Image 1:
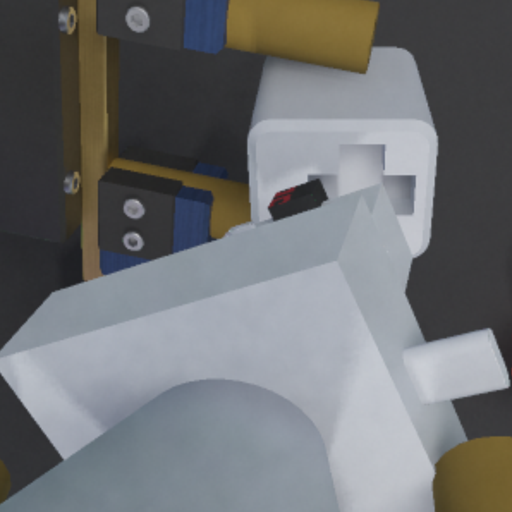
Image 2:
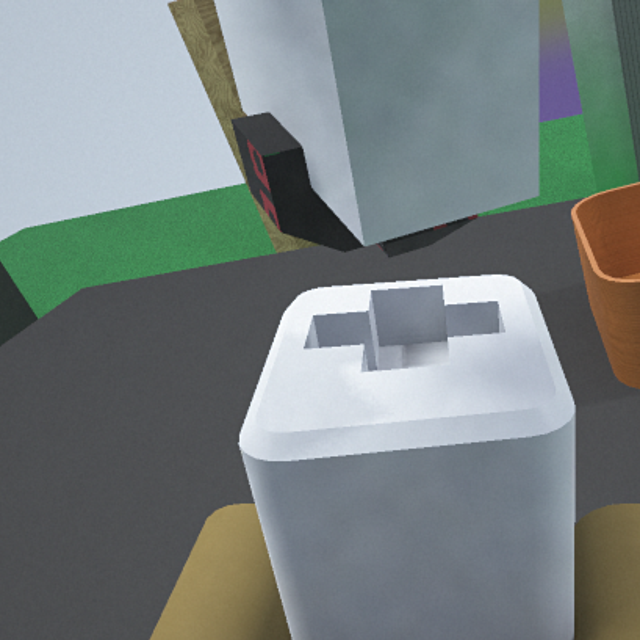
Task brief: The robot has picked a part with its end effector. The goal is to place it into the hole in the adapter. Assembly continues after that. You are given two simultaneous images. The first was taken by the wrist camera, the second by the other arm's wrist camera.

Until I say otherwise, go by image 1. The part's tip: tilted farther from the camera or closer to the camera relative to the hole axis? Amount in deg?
1° farther
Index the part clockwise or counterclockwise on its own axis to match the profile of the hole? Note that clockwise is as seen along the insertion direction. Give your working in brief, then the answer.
Across its tip, its midline runs from (302, 231) to (351, 216)
Matched to the hole, that would run from (299, 222) to (353, 226)
So it's rolled about 24° counterclockwise
Answer: Clockwise
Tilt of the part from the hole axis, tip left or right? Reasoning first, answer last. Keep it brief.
Tip at (326, 224)
50 mm back along its center line: (243, 418)
If it were straight, that would be at (324, 426)
The difference has a component of 81.6 px left
At about 8.62 px/mm, that's 81.6 / 8.62 = 9.5 mm
Its tail end leans asin(9.5 / 50) = 11° that way, so its tip points right
Answer: Right
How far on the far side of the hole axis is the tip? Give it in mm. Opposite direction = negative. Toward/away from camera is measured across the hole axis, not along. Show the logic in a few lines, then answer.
Image 1: tip at (326, 224), hole at (361, 195)
Image 2: tip at (387, 228), hole at (406, 323)
Let g be the gap along the axis, d the offset away from image 1's camera, and s the offset to the right in image 1
s ≈ -6.1 mm
In image 1 it looks 4.3 mm out along the axis: 0.43 g + 0.9 d + 0.04 s = 4.3
In image 2 it looks 8.1 mm out along the axis: 0.91 g + 0.41 s = 8.1
Solving: g = 11.6 mm, d = -0.5 mm
Answer: -0.5
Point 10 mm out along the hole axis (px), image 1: (363, 221)
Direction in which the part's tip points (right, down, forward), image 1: [0.20, -0.54, 0.82]
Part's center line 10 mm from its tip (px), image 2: (369, 109)
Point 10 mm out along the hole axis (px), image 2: (394, 225)
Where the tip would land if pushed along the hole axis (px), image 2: (403, 351)
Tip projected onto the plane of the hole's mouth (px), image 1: (326, 193)
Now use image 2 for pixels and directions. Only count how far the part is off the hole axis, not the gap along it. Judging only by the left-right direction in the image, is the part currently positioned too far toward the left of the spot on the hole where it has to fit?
Yes
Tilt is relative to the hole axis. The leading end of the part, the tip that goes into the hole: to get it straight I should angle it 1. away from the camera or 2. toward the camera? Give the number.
2
